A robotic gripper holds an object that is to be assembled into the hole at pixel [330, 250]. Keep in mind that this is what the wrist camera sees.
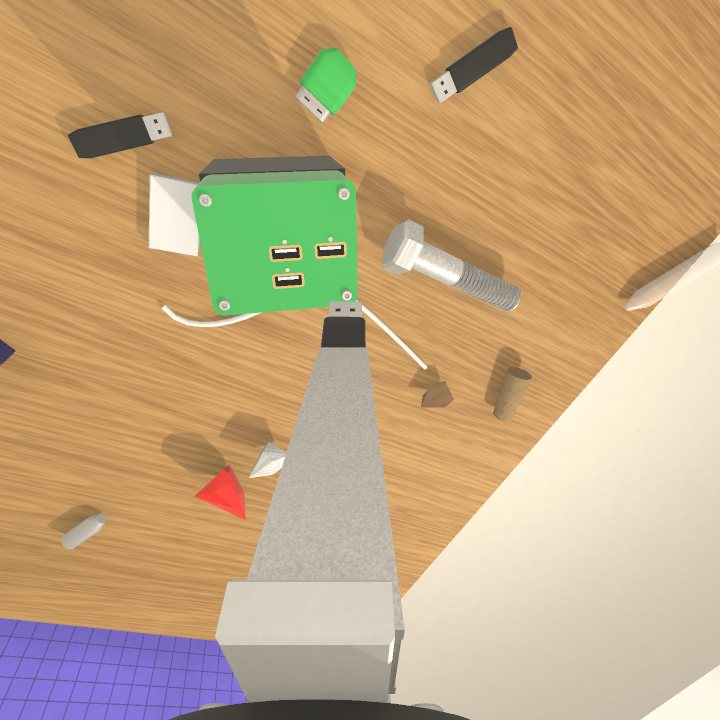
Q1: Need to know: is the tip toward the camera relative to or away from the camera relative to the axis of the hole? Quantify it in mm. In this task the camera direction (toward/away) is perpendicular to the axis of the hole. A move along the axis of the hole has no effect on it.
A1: 7 mm away
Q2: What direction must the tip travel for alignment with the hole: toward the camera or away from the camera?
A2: Toward
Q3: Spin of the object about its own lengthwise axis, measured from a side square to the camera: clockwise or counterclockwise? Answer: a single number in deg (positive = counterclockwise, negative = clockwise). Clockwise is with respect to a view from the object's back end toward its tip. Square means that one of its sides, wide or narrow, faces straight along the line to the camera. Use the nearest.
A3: 4
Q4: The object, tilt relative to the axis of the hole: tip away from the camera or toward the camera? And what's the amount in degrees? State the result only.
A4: 8° toward
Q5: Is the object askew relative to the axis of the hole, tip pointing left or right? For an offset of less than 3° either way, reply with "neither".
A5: Right
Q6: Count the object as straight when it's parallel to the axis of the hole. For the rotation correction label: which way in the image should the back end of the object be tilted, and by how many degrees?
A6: Right, 14°
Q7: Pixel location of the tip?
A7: x=345, y=305
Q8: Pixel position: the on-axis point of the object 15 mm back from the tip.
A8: x=344, y=330
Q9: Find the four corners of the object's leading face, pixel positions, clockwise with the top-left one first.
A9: x=329, y=300, x=361, y=301, x=361, y=311, x=330, y=310
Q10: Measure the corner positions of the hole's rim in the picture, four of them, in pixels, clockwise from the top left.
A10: x=317, y=246, x=344, y=244, x=344, y=254, x=317, y=256
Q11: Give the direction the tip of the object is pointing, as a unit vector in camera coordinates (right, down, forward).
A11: [0.01, -0.67, 0.74]
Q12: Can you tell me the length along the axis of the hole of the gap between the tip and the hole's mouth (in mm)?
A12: 46
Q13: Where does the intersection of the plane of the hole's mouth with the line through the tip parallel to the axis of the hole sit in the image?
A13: x=330, y=267
